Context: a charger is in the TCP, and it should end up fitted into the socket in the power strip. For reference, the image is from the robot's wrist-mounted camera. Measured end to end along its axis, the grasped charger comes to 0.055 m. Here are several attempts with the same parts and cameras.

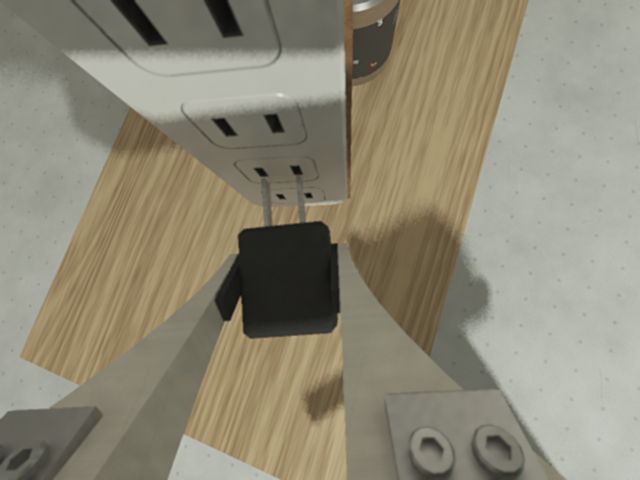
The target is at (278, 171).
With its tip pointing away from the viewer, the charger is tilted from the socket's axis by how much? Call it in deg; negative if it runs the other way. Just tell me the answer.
-2
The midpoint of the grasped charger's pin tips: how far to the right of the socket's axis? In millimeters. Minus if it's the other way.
1.2
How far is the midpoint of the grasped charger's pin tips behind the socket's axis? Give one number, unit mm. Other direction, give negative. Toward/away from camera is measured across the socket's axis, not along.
5.0

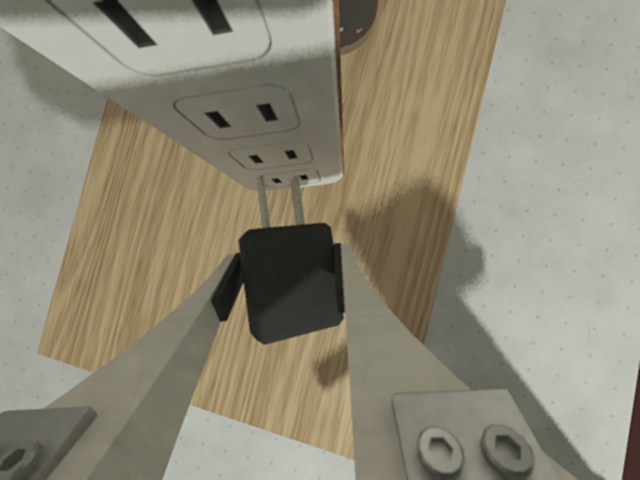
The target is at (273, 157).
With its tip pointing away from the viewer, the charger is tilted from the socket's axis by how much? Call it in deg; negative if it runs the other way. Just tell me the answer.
-1
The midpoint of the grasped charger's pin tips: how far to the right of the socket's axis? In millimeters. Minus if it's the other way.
0.7
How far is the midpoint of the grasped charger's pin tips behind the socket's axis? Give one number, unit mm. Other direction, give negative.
3.1

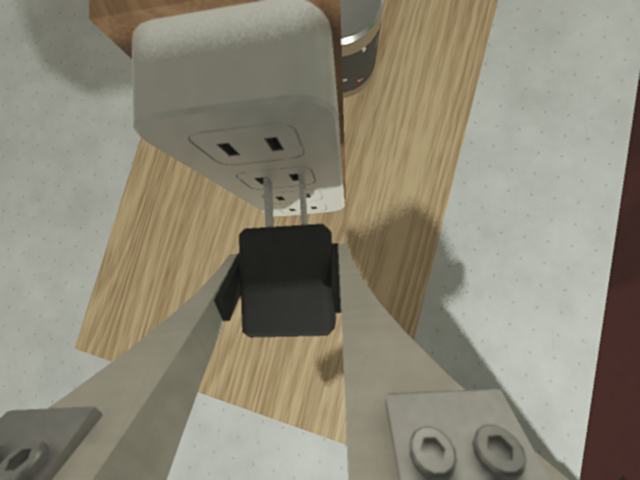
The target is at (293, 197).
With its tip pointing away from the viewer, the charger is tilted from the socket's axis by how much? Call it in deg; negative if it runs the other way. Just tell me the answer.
-2
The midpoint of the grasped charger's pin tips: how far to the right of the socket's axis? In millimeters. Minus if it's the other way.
-3.0
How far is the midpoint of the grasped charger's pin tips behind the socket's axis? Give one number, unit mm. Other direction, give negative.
-30.8

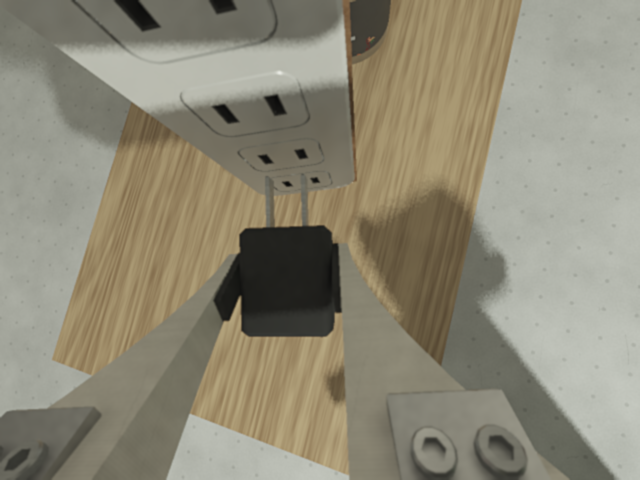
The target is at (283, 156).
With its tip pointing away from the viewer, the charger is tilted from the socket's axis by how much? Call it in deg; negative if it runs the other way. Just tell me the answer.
-5
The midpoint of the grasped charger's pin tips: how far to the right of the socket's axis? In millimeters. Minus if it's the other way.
0.5
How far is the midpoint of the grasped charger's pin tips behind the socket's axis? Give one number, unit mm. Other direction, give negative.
4.5

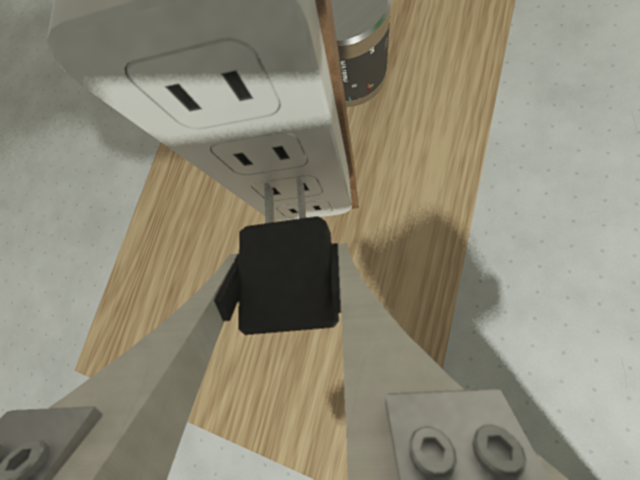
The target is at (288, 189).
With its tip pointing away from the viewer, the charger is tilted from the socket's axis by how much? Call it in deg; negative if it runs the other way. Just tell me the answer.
6
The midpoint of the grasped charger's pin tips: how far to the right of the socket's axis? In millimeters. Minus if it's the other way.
-1.7
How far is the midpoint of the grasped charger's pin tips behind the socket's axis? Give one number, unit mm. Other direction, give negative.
-7.3

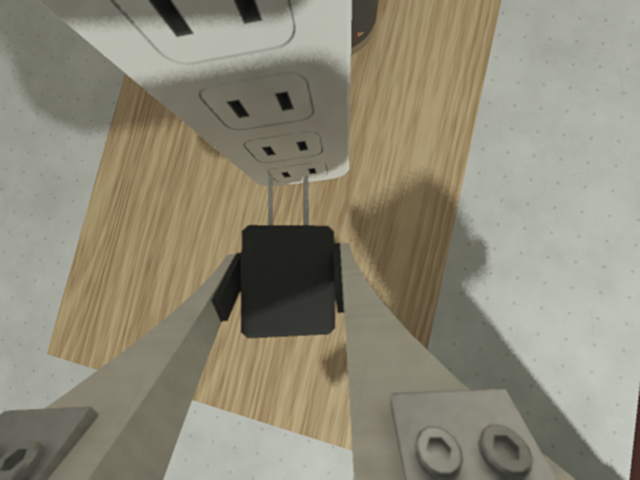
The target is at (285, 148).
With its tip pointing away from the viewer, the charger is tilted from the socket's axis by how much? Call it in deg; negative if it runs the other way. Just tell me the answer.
-1
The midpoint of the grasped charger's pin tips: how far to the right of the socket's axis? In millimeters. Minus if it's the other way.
-0.1
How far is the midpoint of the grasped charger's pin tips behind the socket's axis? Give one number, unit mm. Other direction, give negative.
-0.5

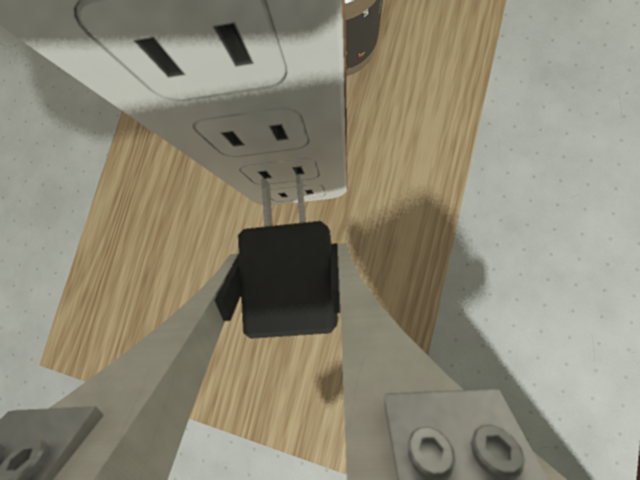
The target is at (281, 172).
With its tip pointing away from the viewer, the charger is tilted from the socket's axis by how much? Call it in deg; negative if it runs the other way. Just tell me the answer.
0
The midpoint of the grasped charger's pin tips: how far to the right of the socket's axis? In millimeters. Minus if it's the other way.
0.0
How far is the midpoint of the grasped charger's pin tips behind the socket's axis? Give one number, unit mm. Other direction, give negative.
0.0

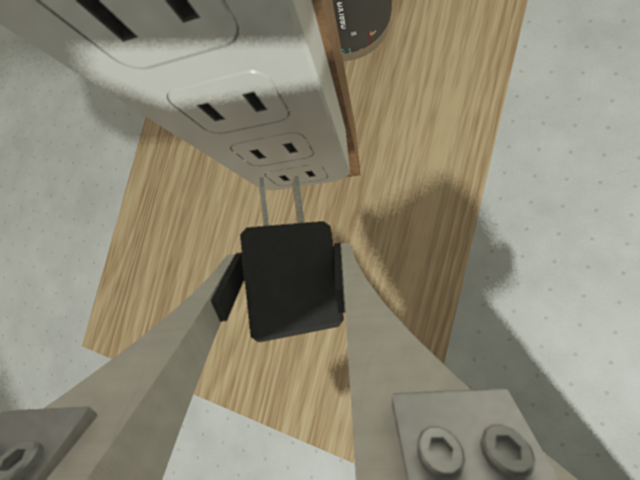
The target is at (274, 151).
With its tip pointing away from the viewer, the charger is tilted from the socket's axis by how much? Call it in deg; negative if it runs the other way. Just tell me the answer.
1
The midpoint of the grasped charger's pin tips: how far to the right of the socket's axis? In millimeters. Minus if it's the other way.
0.8
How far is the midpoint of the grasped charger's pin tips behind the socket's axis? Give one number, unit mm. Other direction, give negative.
2.5
